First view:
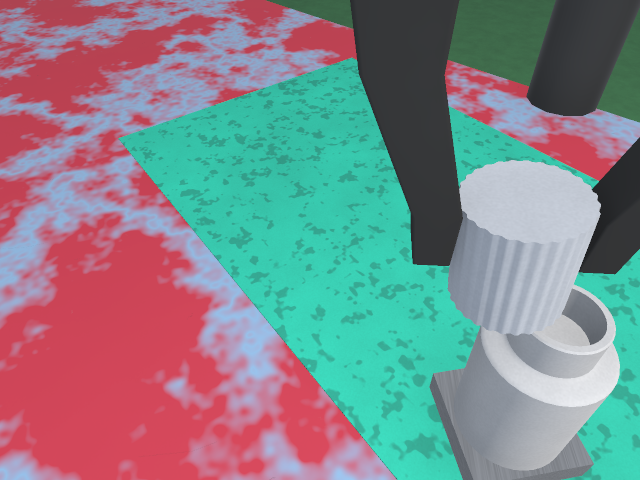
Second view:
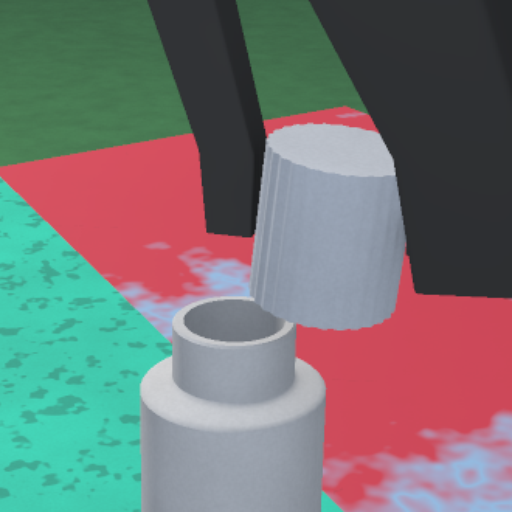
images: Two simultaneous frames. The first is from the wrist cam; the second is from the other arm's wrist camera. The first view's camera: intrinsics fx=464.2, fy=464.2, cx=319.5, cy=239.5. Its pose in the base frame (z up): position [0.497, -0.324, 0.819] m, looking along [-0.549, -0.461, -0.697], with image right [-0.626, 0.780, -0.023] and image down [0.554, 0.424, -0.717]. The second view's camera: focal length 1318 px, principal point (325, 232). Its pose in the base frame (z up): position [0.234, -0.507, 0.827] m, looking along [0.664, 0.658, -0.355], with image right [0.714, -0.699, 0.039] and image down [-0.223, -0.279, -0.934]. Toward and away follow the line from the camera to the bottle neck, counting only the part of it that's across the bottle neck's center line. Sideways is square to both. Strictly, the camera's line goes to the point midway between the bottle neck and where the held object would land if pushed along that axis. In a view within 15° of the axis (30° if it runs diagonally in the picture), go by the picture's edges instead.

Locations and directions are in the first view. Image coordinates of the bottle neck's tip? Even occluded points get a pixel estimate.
(565, 313)
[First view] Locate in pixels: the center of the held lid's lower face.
(504, 289)
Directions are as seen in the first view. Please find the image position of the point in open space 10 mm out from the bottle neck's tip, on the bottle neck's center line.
(578, 290)
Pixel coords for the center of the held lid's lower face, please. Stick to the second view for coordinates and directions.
(322, 296)
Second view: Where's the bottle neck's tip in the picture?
(234, 320)
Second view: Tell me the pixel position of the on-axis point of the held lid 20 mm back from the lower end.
(335, 203)
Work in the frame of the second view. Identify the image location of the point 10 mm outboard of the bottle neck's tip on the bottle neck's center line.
(235, 274)
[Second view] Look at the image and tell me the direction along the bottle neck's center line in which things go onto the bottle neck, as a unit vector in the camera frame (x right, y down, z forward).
[-0.04, 0.93, 0.36]
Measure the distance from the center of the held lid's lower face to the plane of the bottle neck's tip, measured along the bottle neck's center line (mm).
8.0
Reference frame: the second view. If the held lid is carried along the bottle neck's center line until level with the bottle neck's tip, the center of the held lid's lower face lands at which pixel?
(320, 332)
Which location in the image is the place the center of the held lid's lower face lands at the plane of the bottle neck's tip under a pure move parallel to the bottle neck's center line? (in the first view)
(497, 307)
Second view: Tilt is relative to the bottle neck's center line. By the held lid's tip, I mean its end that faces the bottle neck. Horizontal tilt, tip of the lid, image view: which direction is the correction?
Right
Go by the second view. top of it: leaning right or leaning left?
right
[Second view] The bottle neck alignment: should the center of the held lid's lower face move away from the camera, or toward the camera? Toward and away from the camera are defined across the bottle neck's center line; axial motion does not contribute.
Away
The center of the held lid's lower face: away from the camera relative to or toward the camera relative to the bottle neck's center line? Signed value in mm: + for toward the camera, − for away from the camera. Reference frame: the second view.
4.9
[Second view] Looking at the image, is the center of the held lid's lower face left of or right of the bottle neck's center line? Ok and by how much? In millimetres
17.6 mm right
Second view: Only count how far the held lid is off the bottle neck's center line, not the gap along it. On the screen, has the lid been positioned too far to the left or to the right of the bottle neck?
It has been positioned too far to the right.
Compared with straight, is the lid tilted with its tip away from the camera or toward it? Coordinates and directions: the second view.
It's tilted with its tip away from the camera.
